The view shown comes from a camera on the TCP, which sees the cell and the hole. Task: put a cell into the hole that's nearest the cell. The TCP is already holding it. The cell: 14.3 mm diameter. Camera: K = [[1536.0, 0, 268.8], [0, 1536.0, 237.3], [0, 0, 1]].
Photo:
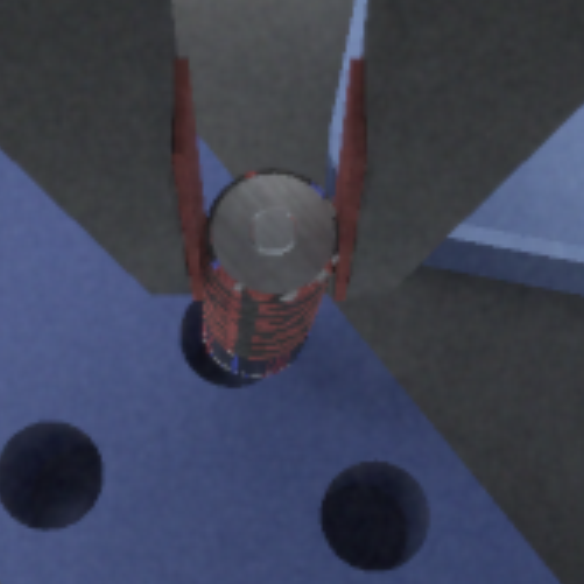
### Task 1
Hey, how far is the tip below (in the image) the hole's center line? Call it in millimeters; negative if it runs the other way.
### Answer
0.0
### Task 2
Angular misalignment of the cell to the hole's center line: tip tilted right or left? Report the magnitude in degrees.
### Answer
left, 2.7 degrees
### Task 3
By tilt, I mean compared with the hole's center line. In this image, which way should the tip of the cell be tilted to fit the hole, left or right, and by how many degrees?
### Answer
Right, 2.7 degrees
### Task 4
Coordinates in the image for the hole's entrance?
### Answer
(232, 334)
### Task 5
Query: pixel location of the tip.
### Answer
(255, 325)
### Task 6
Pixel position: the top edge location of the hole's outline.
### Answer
(233, 282)
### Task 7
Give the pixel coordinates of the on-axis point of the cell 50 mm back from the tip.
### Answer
(273, 233)
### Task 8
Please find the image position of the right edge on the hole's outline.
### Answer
(286, 334)
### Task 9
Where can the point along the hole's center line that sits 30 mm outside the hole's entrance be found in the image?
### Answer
(226, 288)
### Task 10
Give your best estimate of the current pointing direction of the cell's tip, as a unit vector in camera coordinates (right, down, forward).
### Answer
[-0.05, 0.25, 0.97]
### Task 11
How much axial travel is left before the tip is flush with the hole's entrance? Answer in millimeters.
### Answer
Hard to tell from nearly end-on: roughly 0 to 16 mm. A look from the side would help.
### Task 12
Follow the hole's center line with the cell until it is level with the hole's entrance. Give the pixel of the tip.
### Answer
(255, 334)
